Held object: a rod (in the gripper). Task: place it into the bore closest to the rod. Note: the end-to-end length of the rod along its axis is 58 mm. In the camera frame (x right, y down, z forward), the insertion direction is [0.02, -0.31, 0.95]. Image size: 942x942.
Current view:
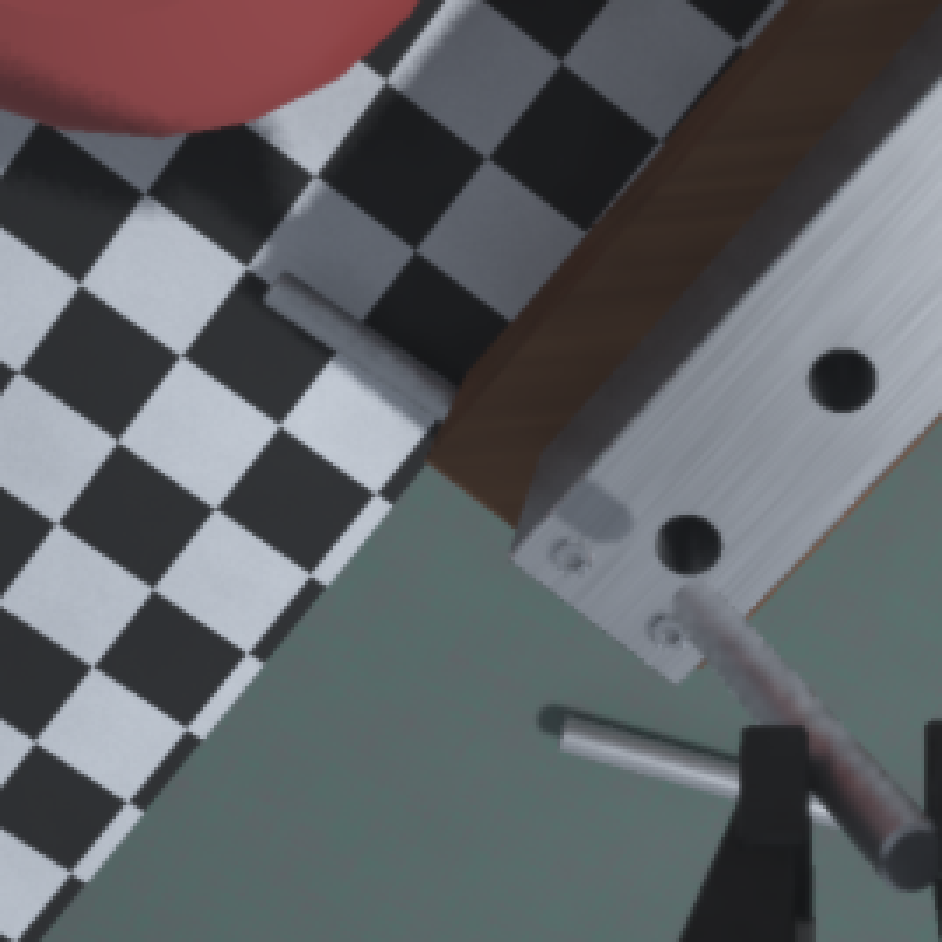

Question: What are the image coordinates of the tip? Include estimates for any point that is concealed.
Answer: (695, 604)
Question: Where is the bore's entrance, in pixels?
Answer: (688, 545)
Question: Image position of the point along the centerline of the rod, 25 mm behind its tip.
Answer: (771, 692)
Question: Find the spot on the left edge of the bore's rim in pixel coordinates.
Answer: (654, 541)
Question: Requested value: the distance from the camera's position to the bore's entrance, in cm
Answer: 19.8 cm
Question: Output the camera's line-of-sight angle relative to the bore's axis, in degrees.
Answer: 26
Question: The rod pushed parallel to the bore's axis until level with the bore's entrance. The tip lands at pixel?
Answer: (701, 544)
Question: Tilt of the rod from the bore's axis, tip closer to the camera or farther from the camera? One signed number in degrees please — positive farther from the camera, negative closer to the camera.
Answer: 10
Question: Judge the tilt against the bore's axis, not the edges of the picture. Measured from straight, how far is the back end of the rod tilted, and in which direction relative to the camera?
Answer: 10°, toward the camera
